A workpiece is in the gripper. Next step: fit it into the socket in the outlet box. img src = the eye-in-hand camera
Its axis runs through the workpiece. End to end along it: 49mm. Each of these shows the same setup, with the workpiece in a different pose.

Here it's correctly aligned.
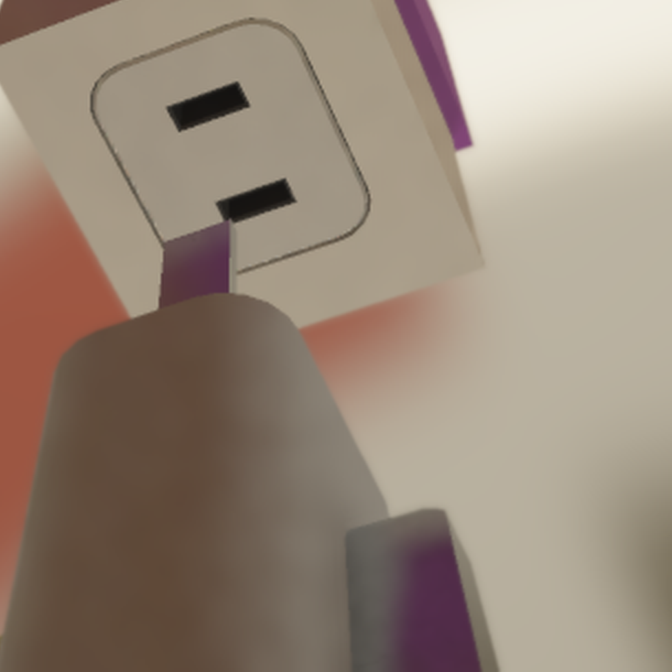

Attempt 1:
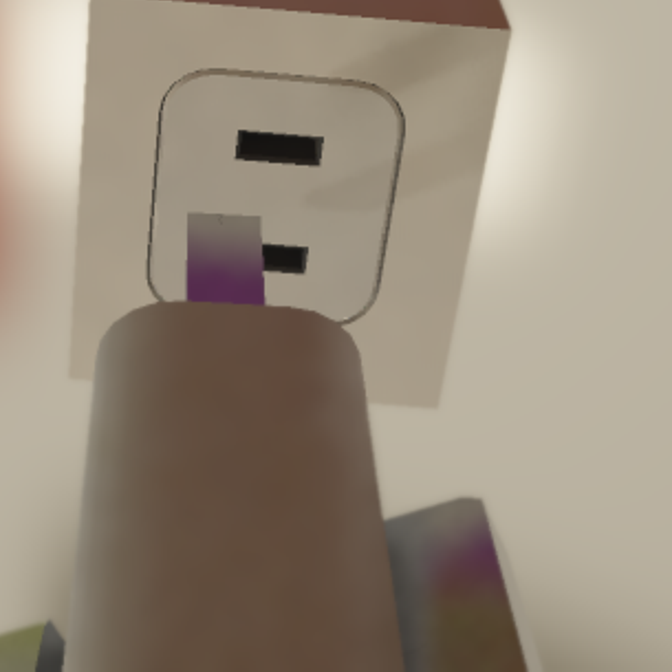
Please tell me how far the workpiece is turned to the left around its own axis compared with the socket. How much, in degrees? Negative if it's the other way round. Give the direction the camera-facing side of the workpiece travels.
0
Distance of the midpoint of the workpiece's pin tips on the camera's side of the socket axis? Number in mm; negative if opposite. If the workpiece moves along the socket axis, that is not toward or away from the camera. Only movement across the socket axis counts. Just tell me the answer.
0.0
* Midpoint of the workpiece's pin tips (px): (217, 274)

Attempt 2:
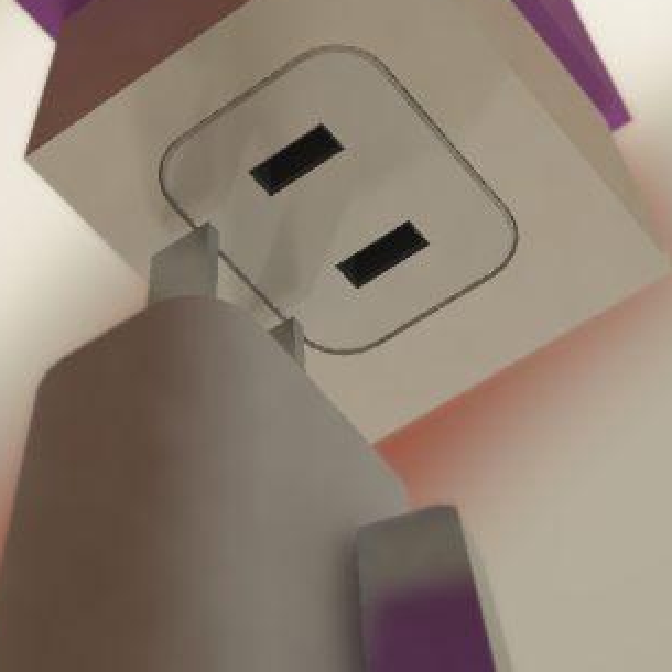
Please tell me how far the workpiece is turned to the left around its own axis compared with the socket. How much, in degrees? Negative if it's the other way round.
-2
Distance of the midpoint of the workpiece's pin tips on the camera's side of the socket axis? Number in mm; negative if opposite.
-7.3
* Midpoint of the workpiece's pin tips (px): (228, 288)

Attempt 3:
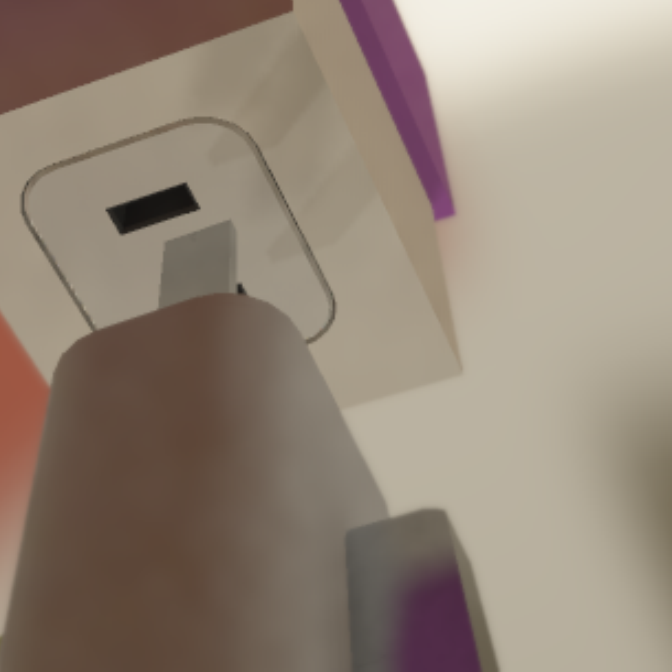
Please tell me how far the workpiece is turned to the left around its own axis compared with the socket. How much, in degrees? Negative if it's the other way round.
0
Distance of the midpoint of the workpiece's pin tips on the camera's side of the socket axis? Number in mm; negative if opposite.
1.4
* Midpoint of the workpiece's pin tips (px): (229, 288)

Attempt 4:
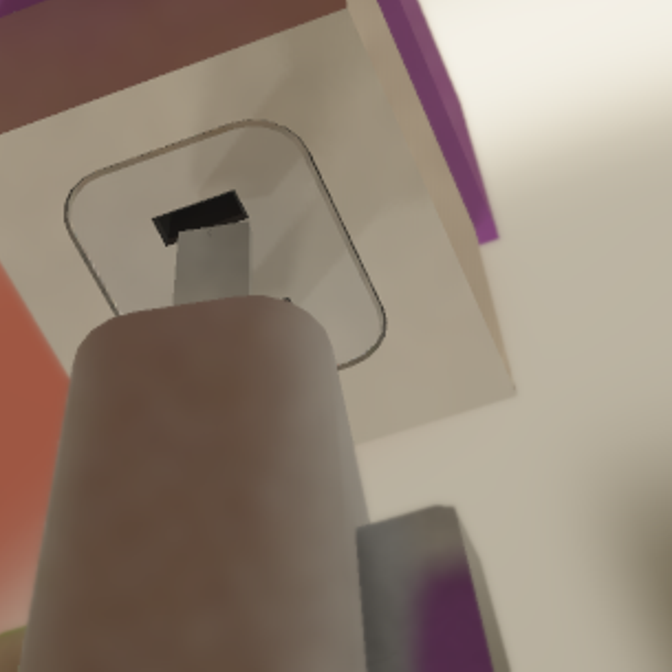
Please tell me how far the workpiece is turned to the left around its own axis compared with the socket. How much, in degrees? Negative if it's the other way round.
-12
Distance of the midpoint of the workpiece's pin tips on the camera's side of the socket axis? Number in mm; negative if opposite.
-0.2
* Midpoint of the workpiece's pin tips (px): (229, 288)
